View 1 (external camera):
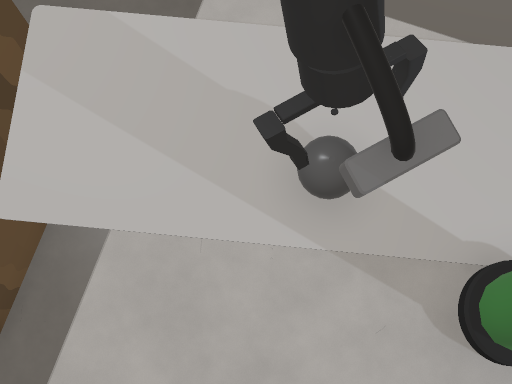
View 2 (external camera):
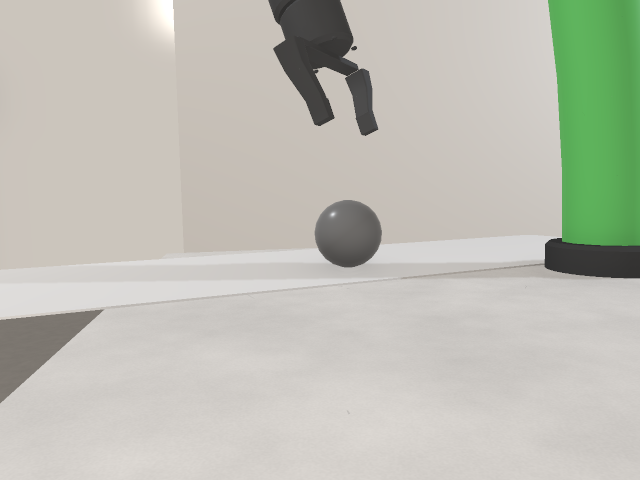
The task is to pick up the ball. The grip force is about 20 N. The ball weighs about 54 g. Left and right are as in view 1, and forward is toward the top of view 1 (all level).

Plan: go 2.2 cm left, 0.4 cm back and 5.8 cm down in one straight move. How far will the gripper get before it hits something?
All the way
